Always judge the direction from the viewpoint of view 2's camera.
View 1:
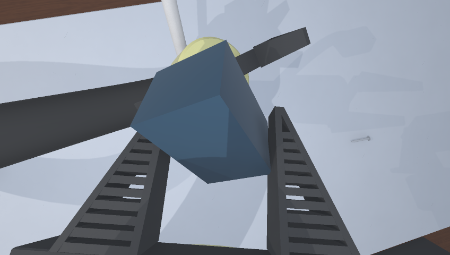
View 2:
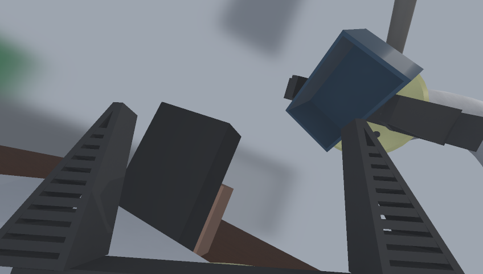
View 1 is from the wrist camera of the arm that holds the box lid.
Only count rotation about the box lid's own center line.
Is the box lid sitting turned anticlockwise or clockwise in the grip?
Clockwise
